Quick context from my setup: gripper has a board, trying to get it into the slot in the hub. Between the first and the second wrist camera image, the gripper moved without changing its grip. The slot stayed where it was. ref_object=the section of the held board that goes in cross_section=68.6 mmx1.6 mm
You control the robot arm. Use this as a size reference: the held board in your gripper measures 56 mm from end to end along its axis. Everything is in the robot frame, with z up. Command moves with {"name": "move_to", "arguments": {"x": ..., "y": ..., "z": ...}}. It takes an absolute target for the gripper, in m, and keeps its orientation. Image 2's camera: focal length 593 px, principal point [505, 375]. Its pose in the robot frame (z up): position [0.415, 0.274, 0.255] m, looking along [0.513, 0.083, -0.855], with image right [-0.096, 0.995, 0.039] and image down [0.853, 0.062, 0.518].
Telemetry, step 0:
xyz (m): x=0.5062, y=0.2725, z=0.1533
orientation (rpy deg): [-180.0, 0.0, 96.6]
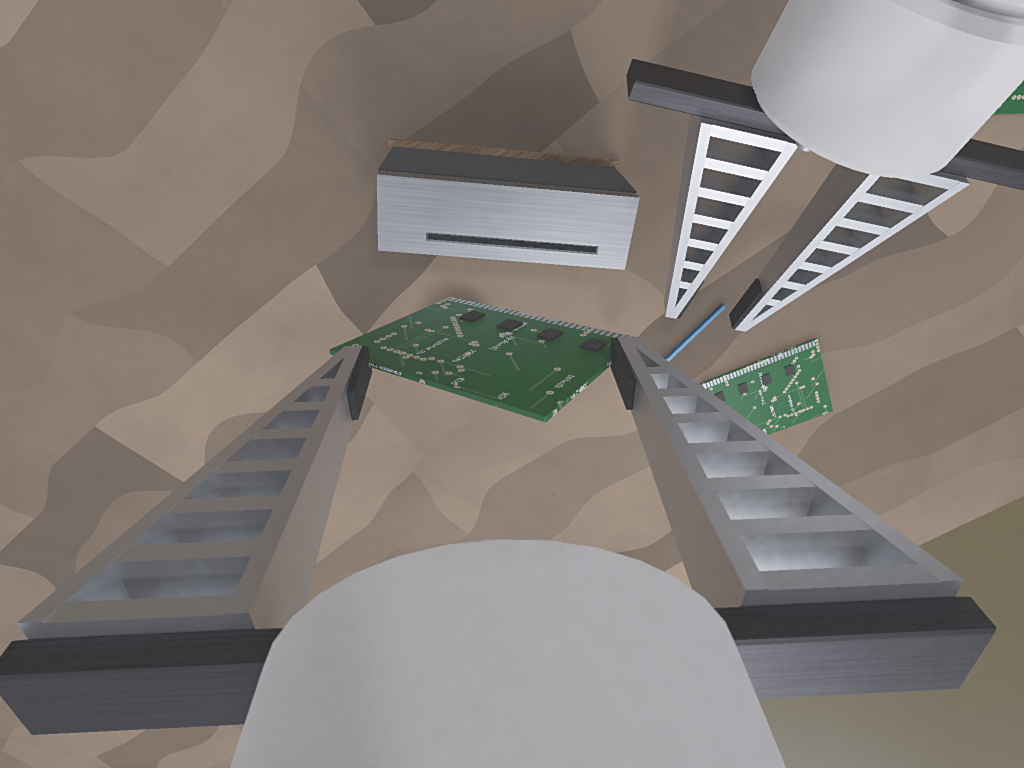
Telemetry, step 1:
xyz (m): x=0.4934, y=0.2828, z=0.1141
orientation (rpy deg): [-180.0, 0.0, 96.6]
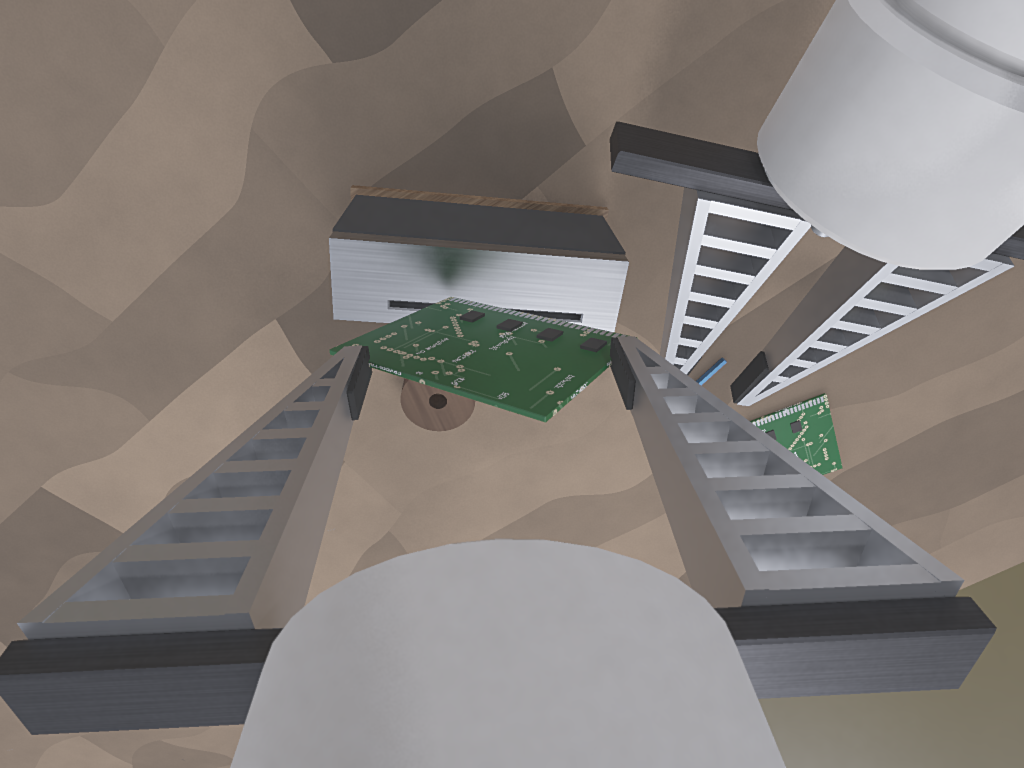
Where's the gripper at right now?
x=0.4934, y=0.2828, z=0.1141
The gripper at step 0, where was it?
x=0.5062, y=0.2725, z=0.1533
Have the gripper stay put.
{"name": "move_to", "arguments": {"x": 0.4934, "y": 0.2828, "z": 0.1141}}
